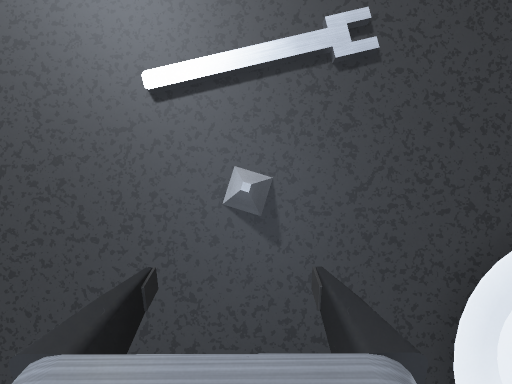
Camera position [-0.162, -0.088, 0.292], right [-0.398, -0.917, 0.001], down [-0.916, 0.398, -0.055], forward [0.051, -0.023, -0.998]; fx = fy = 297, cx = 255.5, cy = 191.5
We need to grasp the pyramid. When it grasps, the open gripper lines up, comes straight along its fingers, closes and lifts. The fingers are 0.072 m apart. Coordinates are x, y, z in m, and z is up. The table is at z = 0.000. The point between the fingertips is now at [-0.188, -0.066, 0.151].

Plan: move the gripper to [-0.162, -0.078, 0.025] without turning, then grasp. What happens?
The fingers miss it, and close on air.

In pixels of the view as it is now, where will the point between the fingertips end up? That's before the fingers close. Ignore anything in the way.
[246, 212]

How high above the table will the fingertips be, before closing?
0.025 m
